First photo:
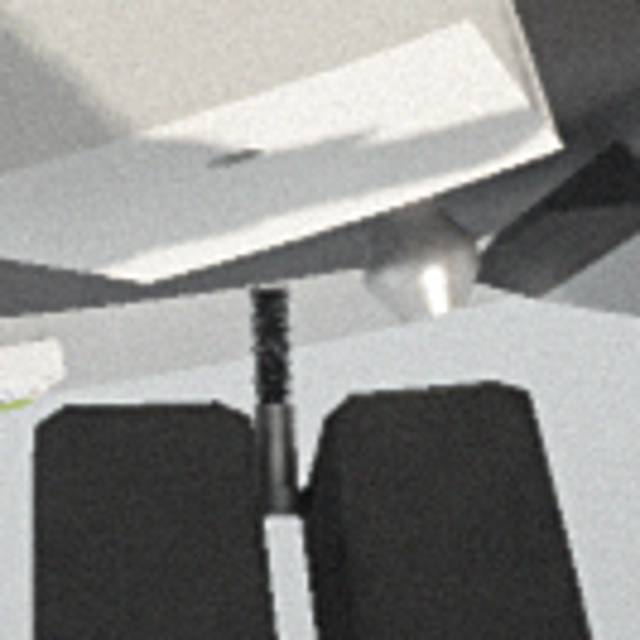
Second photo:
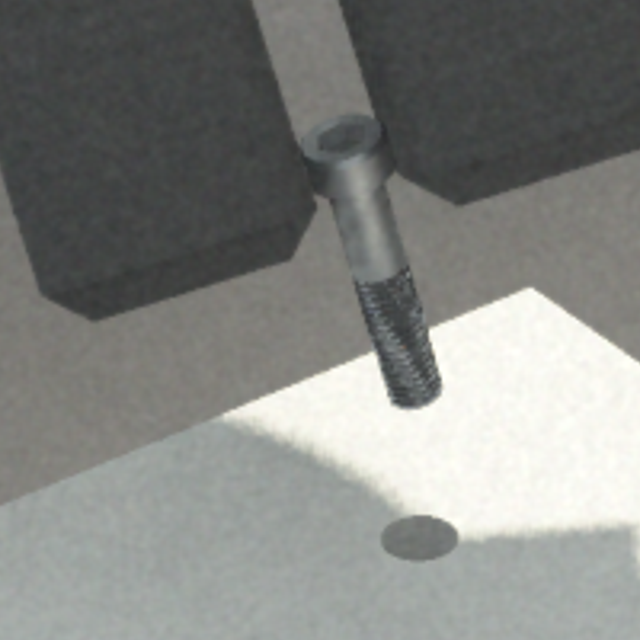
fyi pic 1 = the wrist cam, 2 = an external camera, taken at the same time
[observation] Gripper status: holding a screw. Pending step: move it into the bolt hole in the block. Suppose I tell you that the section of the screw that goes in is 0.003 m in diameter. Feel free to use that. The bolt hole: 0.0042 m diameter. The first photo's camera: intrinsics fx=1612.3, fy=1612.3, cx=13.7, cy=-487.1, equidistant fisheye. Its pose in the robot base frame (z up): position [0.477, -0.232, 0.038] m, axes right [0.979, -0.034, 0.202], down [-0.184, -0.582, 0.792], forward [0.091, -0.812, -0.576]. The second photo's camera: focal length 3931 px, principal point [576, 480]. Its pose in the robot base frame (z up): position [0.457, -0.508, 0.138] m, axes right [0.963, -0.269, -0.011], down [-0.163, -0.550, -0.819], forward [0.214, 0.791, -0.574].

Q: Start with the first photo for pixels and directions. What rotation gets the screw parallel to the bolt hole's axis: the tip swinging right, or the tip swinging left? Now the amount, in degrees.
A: Left, 12°

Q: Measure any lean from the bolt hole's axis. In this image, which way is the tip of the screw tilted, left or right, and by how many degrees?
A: Right, 12 degrees

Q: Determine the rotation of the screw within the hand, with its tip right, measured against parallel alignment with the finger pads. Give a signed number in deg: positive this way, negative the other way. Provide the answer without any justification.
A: 0

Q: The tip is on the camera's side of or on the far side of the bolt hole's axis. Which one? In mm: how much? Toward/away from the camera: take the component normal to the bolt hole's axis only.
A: Far side, 0.6 mm

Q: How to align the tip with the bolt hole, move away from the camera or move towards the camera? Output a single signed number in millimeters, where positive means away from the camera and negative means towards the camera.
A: -0.6
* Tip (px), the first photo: [268, 287]
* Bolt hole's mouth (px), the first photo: [235, 157]
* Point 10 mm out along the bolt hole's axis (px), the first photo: [271, 292]
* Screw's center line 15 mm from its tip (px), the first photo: [277, 500]
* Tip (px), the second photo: [416, 393]
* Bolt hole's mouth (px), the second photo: [419, 538]
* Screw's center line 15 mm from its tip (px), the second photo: [347, 156]
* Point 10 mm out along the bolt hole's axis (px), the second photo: [413, 380]
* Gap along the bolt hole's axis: 9.5 mm
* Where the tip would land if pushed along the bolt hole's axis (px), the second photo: [422, 544]
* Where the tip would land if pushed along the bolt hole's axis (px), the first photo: [234, 159]
